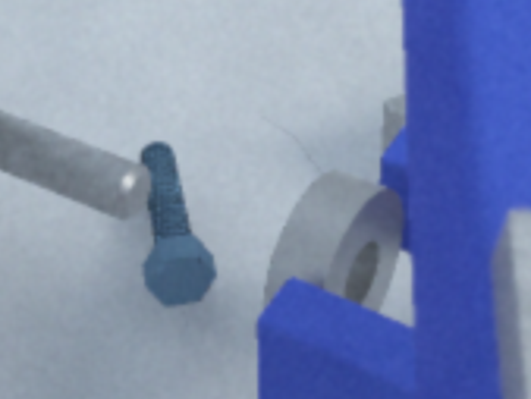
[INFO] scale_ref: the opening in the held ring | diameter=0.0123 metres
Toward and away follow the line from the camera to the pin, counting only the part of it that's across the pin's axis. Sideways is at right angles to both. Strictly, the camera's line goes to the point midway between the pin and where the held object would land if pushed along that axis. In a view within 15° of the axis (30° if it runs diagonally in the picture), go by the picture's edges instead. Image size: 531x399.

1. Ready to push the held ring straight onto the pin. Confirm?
No. Move the held ring 1.3 mm down in the image and 3.7 mm towards the camera. Then slide it straight on.
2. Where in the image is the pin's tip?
x=138, y=195
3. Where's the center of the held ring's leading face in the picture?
x=309, y=254
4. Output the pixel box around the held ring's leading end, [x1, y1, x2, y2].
[262, 169, 352, 341]
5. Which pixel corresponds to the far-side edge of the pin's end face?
x=147, y=198
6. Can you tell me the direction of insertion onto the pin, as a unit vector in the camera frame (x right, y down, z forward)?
[-0.87, -0.23, 0.43]
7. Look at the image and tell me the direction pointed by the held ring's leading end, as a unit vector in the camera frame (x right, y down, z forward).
[-0.86, -0.23, 0.45]
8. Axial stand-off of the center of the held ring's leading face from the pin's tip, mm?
33.1 mm
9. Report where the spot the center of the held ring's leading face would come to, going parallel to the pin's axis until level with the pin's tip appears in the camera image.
x=150, y=191
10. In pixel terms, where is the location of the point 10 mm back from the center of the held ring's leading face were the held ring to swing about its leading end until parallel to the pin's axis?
x=361, y=275
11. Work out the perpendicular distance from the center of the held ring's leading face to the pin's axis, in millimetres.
3.9
